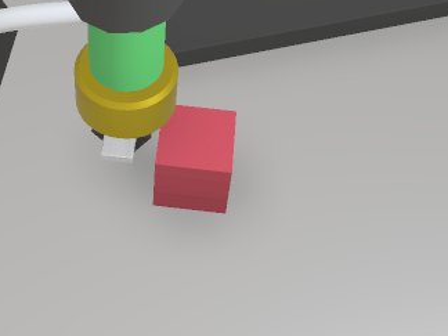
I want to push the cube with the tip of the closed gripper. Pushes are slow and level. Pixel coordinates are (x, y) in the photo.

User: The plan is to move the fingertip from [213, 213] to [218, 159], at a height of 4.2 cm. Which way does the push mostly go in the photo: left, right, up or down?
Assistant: up

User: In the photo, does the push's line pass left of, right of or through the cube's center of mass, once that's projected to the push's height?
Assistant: Right of it

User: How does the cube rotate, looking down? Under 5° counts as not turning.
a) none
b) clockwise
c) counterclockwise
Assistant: c
